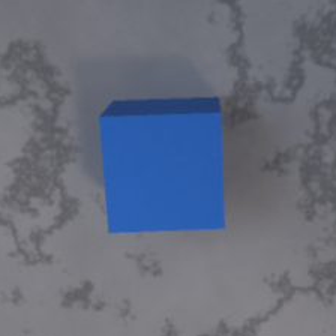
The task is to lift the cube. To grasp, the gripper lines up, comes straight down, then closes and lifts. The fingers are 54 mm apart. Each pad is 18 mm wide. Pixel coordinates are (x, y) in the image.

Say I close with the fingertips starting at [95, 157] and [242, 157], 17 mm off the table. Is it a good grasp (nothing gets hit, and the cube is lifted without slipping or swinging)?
Yes
